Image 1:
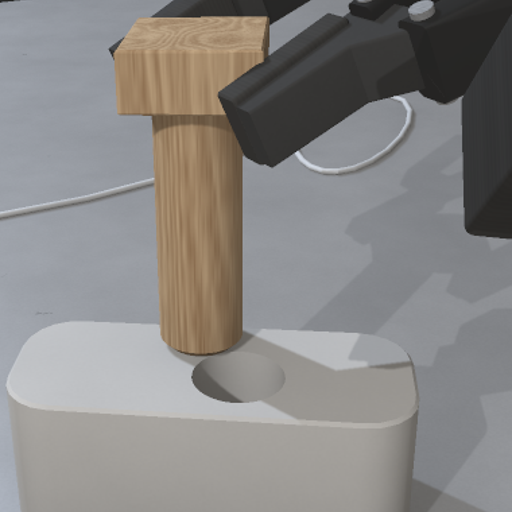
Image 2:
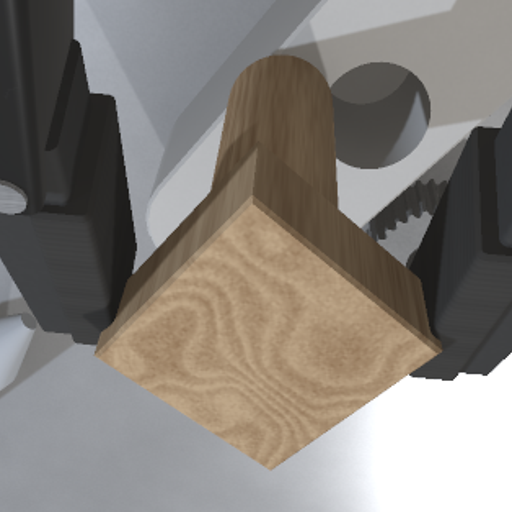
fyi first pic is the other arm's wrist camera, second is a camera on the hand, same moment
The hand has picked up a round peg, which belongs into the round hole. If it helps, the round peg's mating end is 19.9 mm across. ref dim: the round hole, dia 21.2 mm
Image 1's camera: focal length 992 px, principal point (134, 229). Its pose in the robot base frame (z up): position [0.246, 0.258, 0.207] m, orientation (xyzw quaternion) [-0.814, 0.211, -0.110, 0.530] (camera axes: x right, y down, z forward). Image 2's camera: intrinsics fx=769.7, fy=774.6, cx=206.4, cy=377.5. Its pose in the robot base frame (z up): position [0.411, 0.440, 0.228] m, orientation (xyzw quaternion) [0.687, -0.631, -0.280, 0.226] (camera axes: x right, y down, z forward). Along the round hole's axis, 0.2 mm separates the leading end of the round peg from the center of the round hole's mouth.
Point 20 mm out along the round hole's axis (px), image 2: (381, 166)
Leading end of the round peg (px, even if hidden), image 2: (280, 104)
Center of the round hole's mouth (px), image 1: (238, 376)
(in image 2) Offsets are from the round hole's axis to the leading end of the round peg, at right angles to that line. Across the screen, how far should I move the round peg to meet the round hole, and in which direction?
17.7 mm to the right
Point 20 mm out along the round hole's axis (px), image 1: (238, 298)
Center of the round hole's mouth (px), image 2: (373, 118)
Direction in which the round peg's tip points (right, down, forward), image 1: [0.04, 0.91, 0.41]
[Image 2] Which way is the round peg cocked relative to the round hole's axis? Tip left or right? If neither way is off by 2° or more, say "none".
none
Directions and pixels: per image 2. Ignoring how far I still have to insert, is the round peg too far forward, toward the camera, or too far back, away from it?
It's too far forward.
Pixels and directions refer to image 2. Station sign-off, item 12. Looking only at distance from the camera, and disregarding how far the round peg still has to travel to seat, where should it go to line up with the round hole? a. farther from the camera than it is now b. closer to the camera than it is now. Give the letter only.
a
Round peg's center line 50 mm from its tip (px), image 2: (270, 243)
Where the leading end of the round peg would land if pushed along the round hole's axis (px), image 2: (280, 103)
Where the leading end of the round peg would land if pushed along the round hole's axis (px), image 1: (201, 339)
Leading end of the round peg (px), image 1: (201, 338)
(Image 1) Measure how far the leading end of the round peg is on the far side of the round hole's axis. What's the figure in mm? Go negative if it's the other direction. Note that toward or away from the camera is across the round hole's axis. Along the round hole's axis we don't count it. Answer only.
16.2
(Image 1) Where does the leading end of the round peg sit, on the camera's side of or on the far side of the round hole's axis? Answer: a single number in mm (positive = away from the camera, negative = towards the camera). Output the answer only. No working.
16.2
